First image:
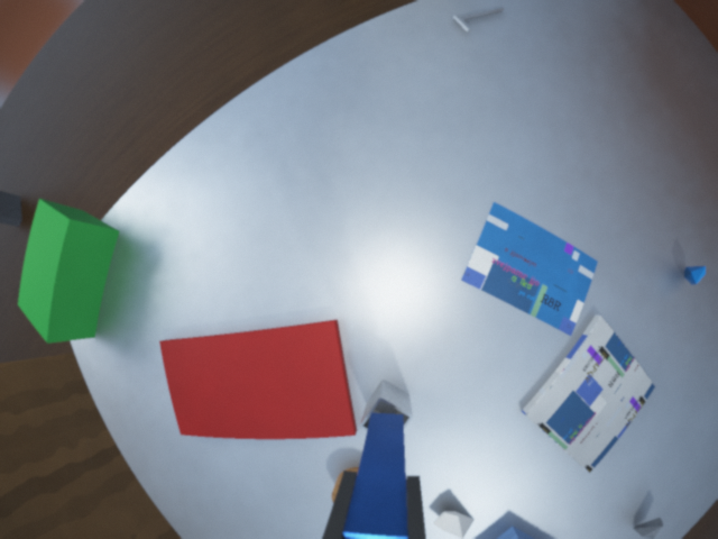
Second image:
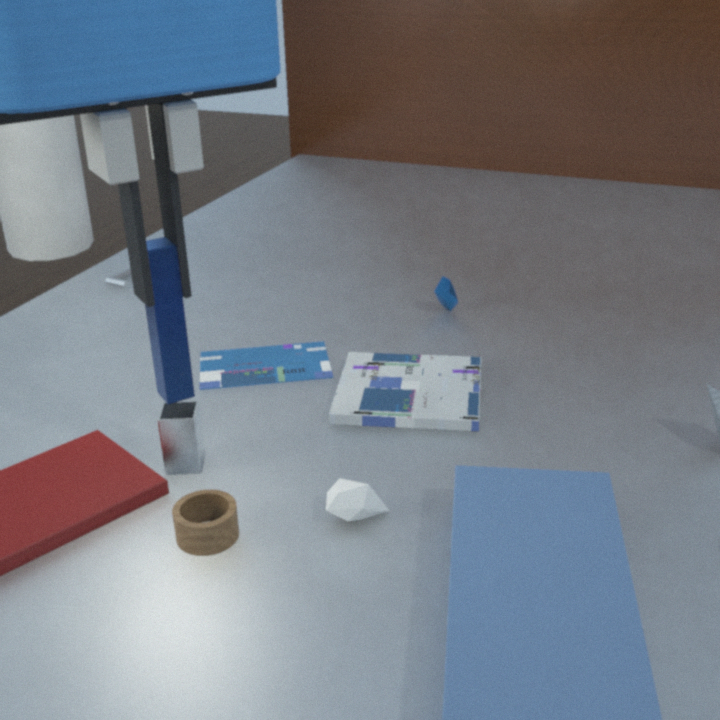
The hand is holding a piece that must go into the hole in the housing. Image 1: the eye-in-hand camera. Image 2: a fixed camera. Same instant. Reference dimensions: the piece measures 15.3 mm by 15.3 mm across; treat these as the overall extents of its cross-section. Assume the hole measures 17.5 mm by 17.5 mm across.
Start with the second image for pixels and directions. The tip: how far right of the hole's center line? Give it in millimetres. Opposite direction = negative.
0

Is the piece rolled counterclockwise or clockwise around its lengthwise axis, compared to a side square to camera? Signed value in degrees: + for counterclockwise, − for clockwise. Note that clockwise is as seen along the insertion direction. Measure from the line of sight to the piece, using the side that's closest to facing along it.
18

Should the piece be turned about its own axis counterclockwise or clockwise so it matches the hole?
Clockwise

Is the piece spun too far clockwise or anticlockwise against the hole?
anticlockwise

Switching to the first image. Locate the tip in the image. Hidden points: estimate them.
(386, 427)

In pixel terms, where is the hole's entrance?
(386, 421)

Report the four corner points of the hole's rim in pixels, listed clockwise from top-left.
(381, 400), (410, 417), (391, 442), (362, 425)

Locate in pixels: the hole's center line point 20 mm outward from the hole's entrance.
(384, 438)

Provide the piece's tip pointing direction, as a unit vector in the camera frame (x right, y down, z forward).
[0.11, 0.07, 0.99]

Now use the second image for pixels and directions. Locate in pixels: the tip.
(176, 395)

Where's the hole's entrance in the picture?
(178, 410)

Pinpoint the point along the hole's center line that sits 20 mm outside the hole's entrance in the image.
(174, 377)

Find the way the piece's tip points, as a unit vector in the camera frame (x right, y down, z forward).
[0.03, 0.89, 0.46]

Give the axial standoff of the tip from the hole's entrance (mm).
9 mm

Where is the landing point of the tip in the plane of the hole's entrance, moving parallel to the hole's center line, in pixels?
(178, 409)

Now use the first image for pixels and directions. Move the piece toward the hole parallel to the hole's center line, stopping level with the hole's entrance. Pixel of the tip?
(386, 420)

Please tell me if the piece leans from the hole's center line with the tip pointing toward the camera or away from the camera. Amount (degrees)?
0 degrees
